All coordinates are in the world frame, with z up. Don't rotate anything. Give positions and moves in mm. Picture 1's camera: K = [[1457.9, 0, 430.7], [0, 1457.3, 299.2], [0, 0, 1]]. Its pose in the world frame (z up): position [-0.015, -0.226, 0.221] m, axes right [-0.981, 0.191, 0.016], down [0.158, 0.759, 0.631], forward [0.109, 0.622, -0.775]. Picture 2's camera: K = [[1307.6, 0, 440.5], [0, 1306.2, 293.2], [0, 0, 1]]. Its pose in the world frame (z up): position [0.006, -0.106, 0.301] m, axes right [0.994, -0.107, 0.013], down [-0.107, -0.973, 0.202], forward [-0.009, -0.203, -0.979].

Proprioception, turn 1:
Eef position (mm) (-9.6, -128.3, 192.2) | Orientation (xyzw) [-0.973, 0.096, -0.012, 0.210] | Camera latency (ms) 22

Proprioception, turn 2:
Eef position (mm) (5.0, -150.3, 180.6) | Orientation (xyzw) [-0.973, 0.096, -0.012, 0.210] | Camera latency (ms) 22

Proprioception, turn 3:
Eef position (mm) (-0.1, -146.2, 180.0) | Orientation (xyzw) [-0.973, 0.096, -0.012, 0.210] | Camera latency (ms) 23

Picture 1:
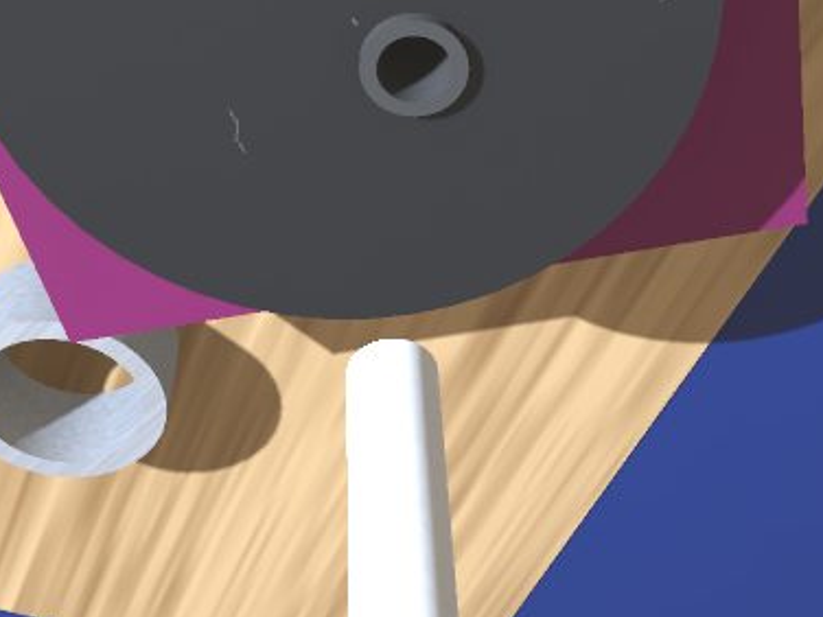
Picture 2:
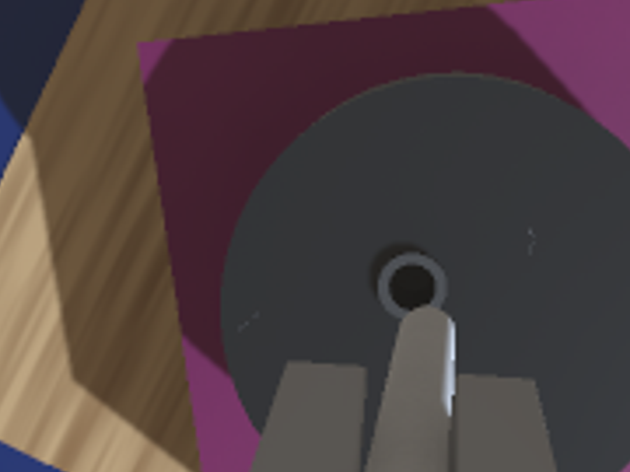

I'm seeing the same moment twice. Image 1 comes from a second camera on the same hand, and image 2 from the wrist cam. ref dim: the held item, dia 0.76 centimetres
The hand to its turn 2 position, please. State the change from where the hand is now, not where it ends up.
(5.1, -4.1, 0.6)

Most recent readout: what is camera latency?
23 ms
